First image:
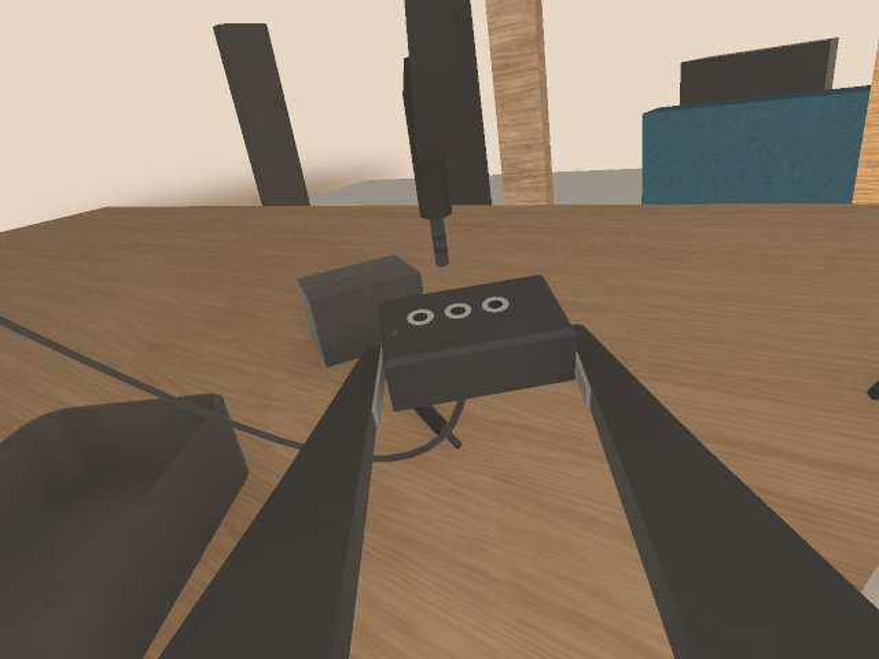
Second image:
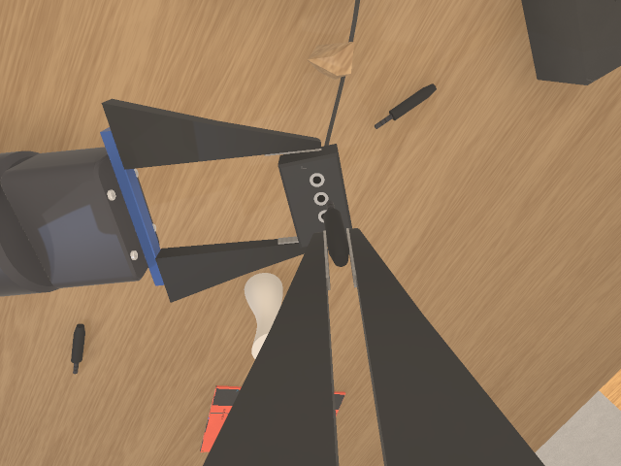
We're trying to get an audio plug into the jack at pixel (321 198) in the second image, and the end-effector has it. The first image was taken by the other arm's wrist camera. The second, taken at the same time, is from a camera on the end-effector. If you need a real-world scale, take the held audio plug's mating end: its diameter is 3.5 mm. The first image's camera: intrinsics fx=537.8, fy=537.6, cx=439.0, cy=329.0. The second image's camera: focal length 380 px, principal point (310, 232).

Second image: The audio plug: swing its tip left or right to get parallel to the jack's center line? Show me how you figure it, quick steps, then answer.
Tip at (329, 203)
30 mm back along its center line: (336, 235)
If it were straight, that would be at (332, 235)
The difference has a component of 3.4 px right
At about 2.54 px/mm, that's 3.4 / 2.54 = 1.3 mm
Its back end leans asin(1.3 / 30) = 2° that way, so its tip points left
Answer: Right

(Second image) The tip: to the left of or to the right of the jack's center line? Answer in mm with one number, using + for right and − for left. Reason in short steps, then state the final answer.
Tip at (329, 203), jack at (321, 198)
Gap along the axis ≈ 12.0 mm
Pushed straight in, it lands at (328, 193)
Its miss has a component of 8.0 px right
Scale that way ≈ 2.03 px/mm
Offset = 8.0 / 2.03 = 3.9 mm
Answer: 3.9

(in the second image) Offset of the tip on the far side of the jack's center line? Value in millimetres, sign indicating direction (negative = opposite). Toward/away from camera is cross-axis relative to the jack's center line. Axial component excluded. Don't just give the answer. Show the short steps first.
The second image: tip at (329, 203), jack at (321, 198)
The first image: tip at (442, 264), jack at (457, 310)
Let g be the gap along the axis, d the offset away from the second image's camera, and s the offset to the right in the second image
s ≈ 3.9 mm
In the second image it looks 2.3 mm out along the axis: 0.41 g + 0.91 d - 0.02 s = 2.3
In the first image it looks 12.2 mm out along the axis: 0.83 g - 0.02 d + 0.56 s = 12.2
Solving: g = 12.0 mm, d = -2.8 mm
Answer: -2.8
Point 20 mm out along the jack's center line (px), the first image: (450, 242)
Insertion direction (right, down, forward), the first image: [0.11, 0.80, 0.58]
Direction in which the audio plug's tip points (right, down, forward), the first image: [0.12, 0.83, 0.55]
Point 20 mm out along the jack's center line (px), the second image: (322, 217)
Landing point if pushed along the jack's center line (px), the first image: (447, 303)

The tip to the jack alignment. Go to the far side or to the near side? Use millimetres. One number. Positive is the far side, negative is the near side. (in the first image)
-4.1

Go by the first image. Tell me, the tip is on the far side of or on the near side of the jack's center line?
Far side

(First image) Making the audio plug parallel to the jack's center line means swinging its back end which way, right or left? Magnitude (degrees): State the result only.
0°
